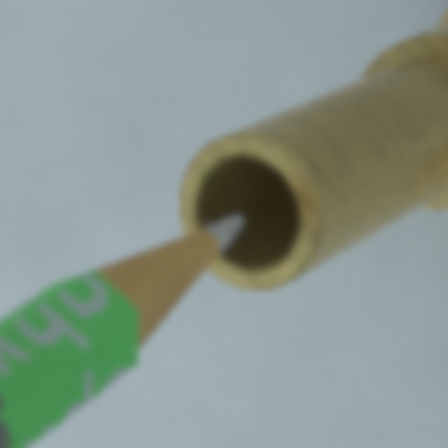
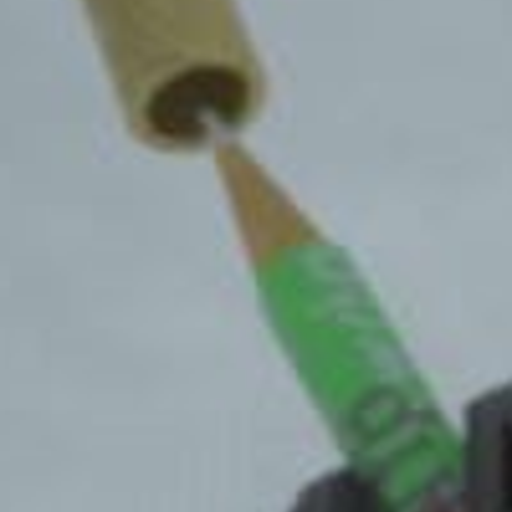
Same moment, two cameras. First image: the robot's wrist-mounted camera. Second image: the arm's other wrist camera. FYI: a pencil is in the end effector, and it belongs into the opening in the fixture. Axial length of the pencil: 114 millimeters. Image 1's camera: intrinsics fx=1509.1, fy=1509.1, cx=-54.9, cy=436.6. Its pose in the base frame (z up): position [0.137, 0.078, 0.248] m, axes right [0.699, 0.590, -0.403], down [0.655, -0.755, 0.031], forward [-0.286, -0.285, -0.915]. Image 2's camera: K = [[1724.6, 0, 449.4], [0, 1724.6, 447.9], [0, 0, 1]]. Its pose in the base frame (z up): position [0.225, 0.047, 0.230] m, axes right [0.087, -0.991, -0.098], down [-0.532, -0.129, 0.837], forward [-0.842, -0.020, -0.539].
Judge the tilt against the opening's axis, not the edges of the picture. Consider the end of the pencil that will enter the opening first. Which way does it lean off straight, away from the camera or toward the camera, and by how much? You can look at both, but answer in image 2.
Away from the camera, 2°
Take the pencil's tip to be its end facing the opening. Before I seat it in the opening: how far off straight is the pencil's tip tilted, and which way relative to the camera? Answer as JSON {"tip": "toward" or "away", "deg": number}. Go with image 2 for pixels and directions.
{"tip": "away", "deg": 2}
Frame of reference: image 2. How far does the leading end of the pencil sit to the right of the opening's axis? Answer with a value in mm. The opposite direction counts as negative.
0.3
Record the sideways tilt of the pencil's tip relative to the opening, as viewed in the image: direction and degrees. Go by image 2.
Left, 7°
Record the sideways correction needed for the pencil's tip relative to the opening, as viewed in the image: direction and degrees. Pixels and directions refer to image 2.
Right, 7°
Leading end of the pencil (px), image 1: [238, 221]
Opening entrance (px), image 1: [245, 214]
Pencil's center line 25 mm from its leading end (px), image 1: [65, 344]
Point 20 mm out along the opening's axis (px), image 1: [111, 280]
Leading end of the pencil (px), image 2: [205, 113]
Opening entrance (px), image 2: [199, 106]
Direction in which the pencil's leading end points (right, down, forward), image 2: [-0.45, -0.76, 0.47]
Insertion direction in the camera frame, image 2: [-0.35, -0.82, 0.45]
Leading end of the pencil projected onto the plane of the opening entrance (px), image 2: [202, 104]
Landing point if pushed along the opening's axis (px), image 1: [244, 218]
